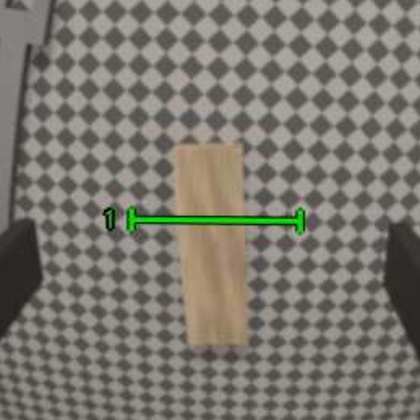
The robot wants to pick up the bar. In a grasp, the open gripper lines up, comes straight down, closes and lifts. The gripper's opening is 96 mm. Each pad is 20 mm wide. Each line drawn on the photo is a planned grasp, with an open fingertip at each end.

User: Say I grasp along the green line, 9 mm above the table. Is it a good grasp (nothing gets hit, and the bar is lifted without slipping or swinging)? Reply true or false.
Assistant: true
